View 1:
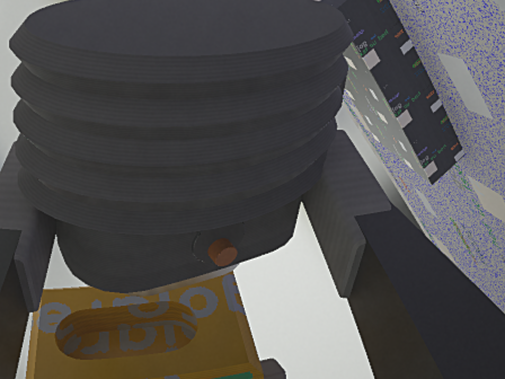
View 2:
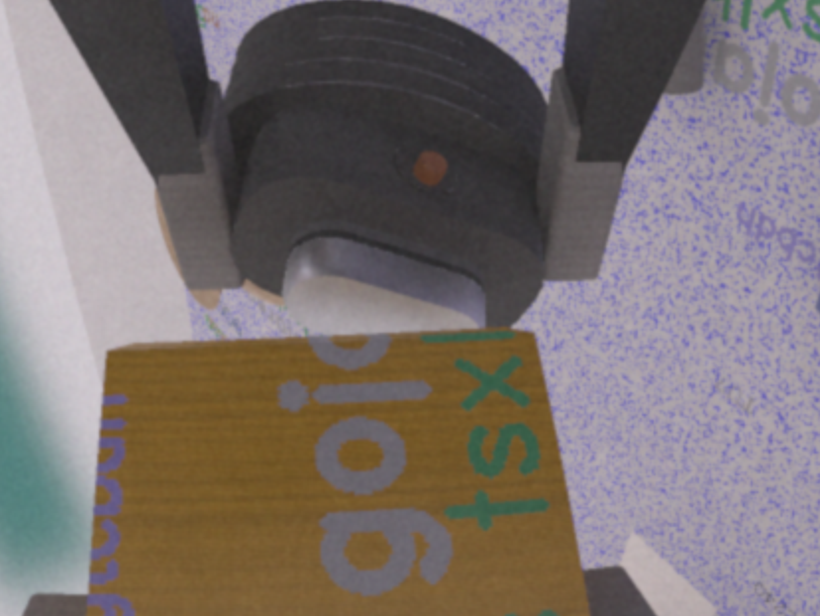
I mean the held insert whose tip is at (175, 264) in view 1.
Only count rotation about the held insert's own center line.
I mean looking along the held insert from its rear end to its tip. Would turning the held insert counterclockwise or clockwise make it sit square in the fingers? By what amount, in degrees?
Clockwise, 23°
